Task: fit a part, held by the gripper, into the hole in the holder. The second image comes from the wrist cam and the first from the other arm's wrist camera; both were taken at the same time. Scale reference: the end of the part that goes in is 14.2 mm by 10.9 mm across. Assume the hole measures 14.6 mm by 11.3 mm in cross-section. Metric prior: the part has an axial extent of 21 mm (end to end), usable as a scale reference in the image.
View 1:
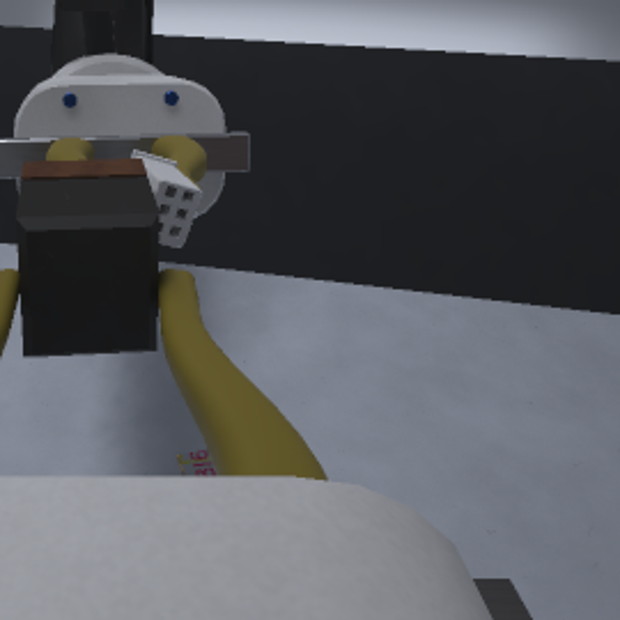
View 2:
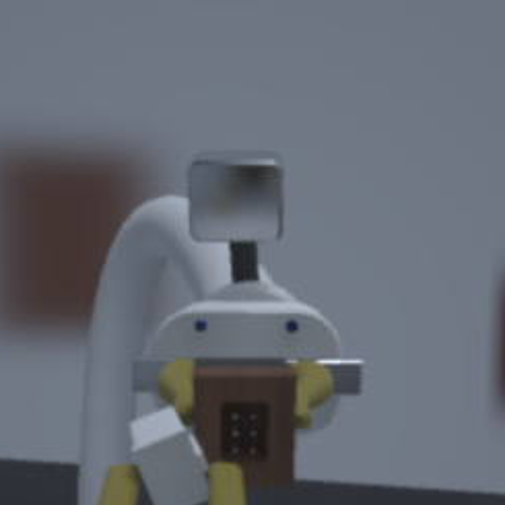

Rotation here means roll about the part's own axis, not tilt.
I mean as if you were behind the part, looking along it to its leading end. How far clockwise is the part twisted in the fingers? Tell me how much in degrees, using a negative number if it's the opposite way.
-20
